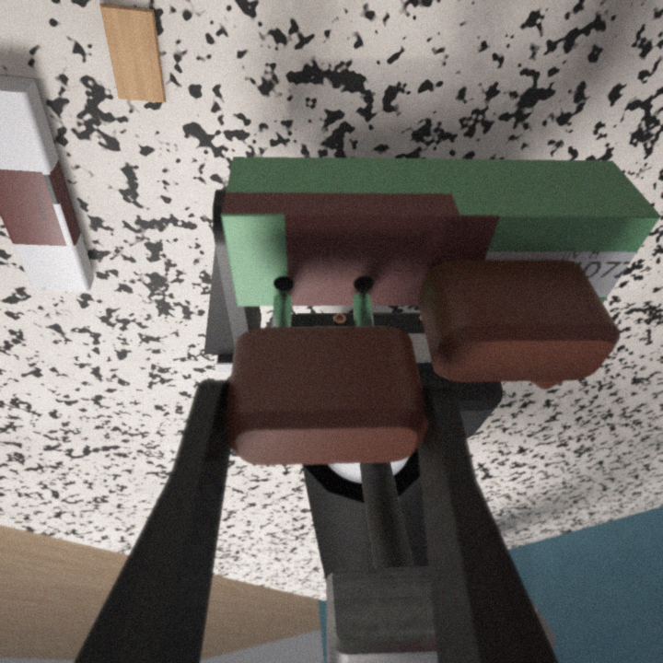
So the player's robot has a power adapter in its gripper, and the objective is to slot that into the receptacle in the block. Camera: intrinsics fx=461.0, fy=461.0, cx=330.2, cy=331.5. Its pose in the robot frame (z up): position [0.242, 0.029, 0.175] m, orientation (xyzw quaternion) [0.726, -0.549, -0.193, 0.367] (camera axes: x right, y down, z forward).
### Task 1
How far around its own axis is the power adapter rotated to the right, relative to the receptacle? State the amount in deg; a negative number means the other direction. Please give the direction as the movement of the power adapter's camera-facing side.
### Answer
0

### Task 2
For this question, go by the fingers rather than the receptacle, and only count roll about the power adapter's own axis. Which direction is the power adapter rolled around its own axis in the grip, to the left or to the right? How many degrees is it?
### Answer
0 degrees

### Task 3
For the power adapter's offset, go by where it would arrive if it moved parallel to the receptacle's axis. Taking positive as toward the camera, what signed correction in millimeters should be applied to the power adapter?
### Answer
+3.6 mm

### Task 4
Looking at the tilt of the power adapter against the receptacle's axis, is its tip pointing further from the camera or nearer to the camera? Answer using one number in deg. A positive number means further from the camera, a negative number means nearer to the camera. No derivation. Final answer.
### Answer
0

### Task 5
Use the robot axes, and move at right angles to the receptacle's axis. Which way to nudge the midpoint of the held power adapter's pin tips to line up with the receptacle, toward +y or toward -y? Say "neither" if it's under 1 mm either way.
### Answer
neither

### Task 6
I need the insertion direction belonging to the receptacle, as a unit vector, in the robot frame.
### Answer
[0.03, -0.08, -1.00]

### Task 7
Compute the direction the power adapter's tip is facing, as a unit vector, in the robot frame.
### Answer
[0.03, -0.08, -1.00]

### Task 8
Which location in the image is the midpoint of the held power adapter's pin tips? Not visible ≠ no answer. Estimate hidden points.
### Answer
[322, 297]

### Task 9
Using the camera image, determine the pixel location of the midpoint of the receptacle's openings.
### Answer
[323, 283]

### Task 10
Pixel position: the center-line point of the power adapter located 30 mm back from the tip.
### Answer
[325, 402]

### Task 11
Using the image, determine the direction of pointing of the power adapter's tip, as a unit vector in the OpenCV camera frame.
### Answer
[-0.04, -0.75, 0.66]

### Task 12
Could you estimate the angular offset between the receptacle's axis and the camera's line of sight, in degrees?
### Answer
43 degrees

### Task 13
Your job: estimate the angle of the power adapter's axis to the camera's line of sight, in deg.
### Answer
44 degrees

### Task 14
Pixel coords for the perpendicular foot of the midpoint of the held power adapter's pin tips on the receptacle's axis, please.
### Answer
[323, 286]

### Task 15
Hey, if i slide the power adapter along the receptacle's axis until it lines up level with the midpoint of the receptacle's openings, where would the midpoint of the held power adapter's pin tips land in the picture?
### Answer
[321, 294]

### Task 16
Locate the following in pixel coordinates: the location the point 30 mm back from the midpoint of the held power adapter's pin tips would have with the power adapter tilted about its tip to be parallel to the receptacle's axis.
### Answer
[325, 402]
